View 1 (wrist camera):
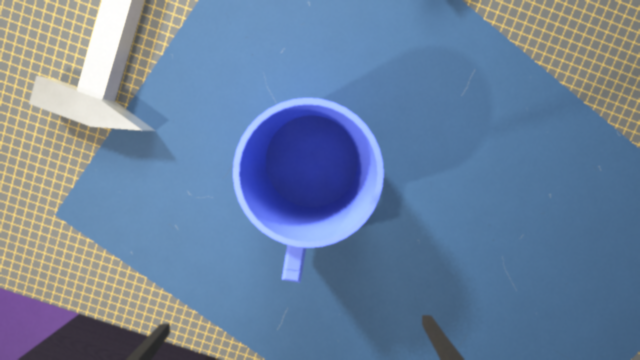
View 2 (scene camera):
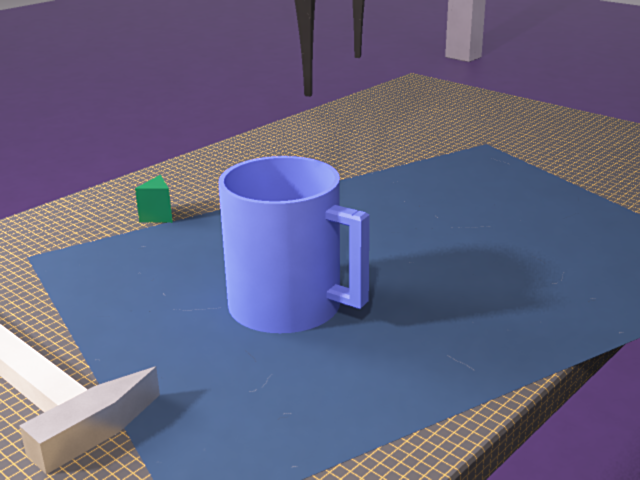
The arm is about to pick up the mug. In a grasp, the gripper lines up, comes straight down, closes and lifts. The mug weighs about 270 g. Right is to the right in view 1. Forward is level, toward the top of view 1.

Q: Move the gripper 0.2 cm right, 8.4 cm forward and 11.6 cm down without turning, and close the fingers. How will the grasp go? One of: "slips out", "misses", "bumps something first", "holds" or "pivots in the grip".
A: slips out
